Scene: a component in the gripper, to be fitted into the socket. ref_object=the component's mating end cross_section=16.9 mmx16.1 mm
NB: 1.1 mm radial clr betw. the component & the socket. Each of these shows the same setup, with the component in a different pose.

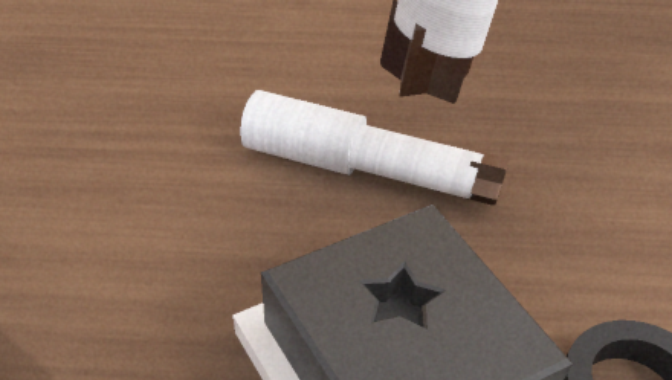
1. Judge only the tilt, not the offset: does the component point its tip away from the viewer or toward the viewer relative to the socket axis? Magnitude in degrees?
Toward, 5.3°

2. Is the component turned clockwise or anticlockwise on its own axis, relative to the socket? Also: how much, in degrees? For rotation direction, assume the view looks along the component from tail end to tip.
Anticlockwise, 6.0°

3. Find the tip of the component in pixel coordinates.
(424, 79)

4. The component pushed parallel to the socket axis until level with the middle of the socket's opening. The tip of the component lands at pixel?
(387, 308)

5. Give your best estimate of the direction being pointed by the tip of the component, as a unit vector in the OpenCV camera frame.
[-0.11, 0.59, 0.80]

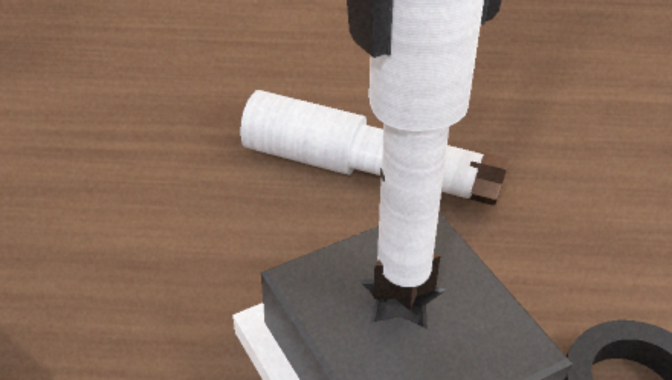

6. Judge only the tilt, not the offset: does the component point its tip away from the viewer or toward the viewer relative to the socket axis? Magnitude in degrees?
Toward, 4.8°

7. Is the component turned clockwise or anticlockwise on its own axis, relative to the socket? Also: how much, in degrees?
Clockwise, 19.2°

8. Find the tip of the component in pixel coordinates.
(402, 288)

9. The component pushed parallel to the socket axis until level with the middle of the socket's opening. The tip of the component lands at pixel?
(401, 294)

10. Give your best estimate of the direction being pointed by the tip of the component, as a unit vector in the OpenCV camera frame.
[0.05, 0.62, 0.79]

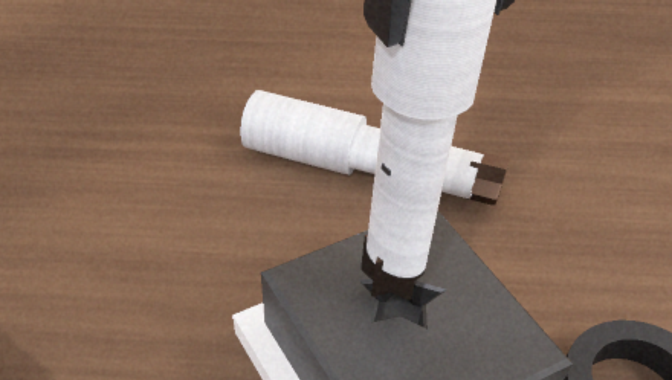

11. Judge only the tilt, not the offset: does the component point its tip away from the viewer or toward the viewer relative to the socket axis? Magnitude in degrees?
Toward, 5.7°

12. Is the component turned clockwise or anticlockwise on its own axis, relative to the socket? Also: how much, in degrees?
Anticlockwise, 2.1°

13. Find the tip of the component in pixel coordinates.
(391, 280)

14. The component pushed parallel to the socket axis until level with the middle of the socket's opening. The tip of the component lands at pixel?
(390, 290)

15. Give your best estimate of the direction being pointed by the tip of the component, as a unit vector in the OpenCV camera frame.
[-0.02, 0.62, 0.79]

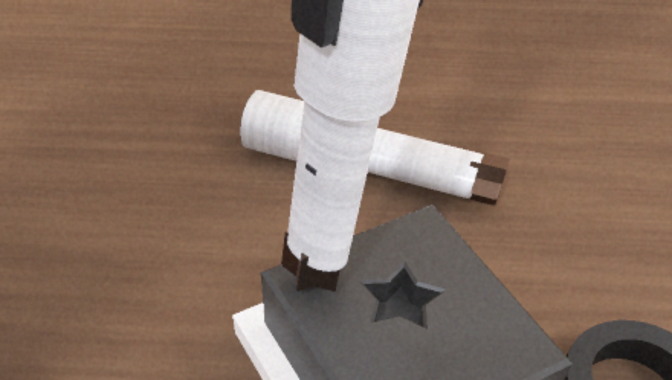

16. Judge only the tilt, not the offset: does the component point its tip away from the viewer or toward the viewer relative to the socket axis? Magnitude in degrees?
Toward, 4.7°

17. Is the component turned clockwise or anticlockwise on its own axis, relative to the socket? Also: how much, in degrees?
Anticlockwise, 14.1°

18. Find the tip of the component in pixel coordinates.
(312, 273)

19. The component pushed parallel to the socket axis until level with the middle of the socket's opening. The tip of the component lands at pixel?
(312, 280)

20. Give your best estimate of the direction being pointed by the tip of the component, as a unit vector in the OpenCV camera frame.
[-0.11, 0.59, 0.80]

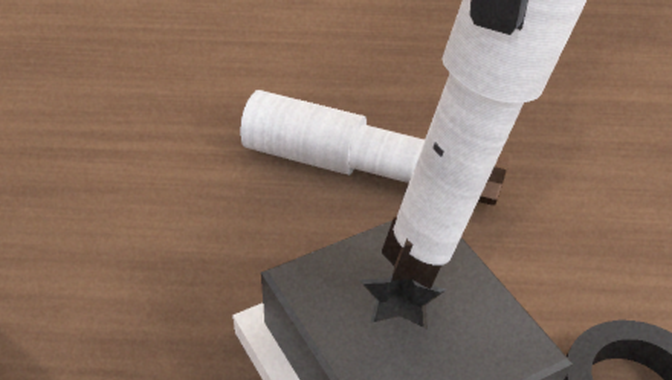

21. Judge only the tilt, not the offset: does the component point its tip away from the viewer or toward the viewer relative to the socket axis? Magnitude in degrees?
Toward, 8.2°

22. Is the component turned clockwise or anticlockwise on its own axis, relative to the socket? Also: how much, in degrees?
Anticlockwise, 0.8°

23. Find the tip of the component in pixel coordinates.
(411, 267)

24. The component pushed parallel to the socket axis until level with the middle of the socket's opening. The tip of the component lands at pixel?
(407, 287)

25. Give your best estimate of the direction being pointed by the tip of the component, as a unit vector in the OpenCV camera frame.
[-0.19, 0.61, 0.77]

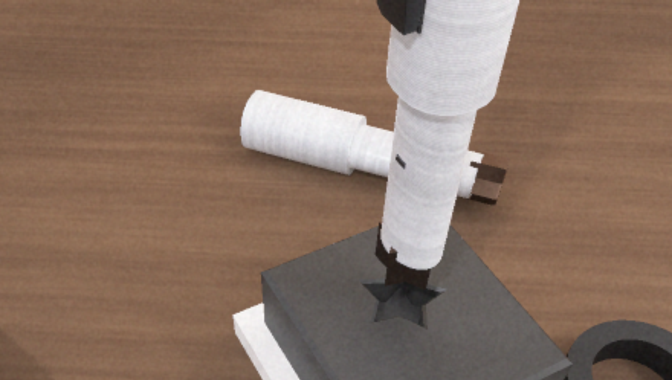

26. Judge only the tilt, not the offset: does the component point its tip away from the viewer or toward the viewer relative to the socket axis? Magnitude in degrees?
0.0°

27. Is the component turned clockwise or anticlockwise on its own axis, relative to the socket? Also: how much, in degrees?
0.0°

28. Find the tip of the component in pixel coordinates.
(406, 267)

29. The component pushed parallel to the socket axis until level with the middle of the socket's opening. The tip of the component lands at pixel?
(401, 295)

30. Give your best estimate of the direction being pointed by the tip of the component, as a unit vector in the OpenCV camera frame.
[0.00, 0.54, 0.84]

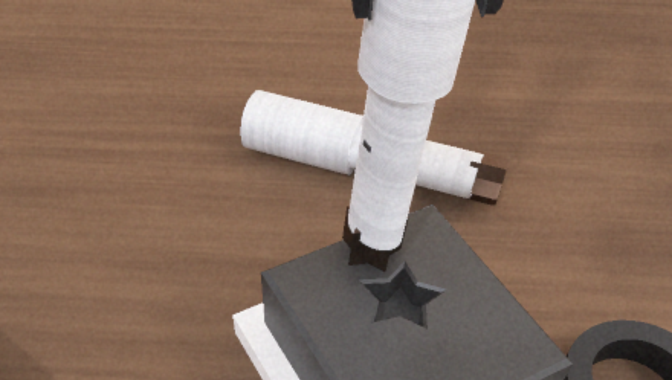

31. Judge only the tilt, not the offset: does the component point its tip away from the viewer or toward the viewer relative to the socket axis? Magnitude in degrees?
Toward, 3.1°

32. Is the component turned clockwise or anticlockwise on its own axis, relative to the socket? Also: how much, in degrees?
Clockwise, 2.5°

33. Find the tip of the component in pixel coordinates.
(370, 251)

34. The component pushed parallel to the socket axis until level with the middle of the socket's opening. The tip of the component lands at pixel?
(369, 253)

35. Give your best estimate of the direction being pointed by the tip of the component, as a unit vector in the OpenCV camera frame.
[-0.06, 0.57, 0.82]

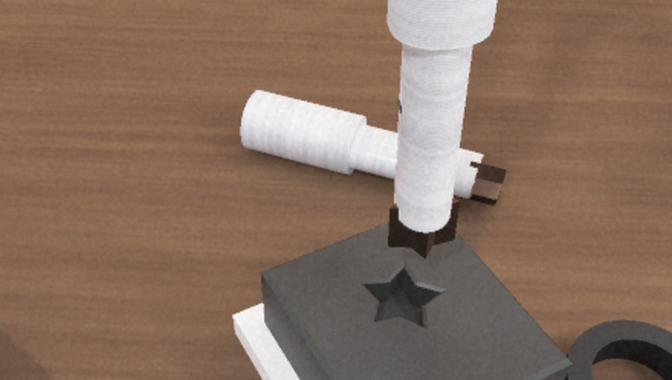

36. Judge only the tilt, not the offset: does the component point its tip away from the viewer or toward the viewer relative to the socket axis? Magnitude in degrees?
Toward, 4.5°

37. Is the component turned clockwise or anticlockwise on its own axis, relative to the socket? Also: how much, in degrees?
Clockwise, 22.9°

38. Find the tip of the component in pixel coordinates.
(419, 236)

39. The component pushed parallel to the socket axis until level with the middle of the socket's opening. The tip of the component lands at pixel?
(410, 280)

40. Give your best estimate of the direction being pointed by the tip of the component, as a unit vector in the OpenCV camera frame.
[0.06, 0.61, 0.79]
